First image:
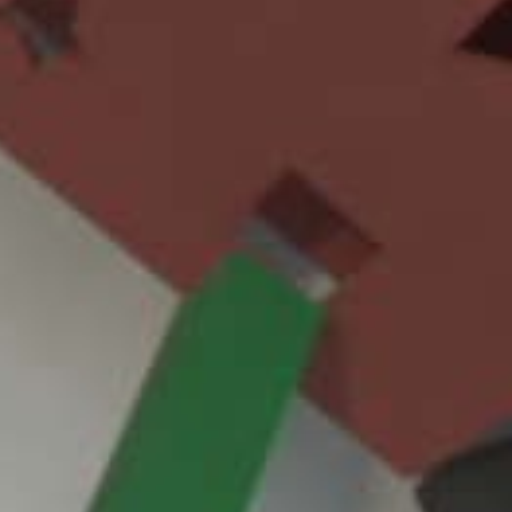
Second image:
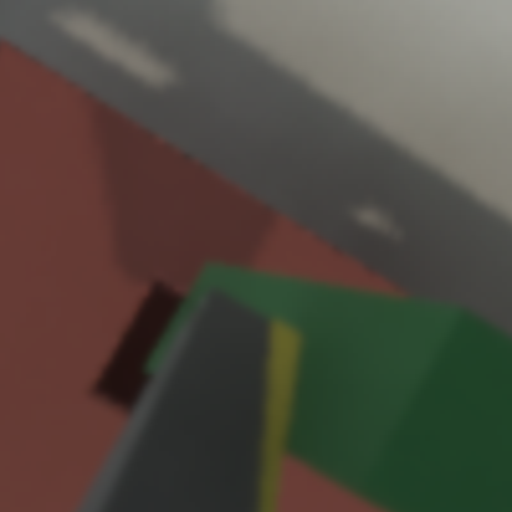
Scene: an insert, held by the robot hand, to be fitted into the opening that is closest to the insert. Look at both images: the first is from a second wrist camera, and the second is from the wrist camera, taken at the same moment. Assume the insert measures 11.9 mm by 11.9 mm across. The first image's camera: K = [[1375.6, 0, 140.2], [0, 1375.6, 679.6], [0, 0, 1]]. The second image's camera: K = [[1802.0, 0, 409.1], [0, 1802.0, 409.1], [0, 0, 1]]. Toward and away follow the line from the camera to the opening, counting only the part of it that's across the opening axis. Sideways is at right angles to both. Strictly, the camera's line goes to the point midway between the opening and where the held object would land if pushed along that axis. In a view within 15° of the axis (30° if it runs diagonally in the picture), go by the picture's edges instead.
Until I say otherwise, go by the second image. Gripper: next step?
Swing the insert's tail end 5.7 deg away from the camera, pivoting on its tip. Move the insert 4 mm down in the image and 1 mm towards the camera. Then guide it straight in.
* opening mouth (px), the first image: (301, 245)
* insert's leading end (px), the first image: (249, 305)
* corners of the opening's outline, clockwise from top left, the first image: (289, 171), (382, 252), (312, 312), (225, 239)
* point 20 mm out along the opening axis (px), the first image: (234, 367)
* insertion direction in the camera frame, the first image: [0.41, -0.78, 0.48]
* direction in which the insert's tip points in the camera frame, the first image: [0.33, -0.83, 0.45]
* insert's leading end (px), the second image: (228, 345)
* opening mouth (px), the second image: (180, 366)
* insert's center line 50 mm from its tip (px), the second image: (361, 398)
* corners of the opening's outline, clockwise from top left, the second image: (157, 278), (265, 341), (201, 452), (91, 392)
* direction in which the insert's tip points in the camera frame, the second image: [-0.28, -0.11, 0.95]
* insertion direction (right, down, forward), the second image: [-0.36, -0.16, 0.92]
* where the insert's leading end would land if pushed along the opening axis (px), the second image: (207, 336)
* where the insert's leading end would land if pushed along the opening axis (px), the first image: (275, 259)
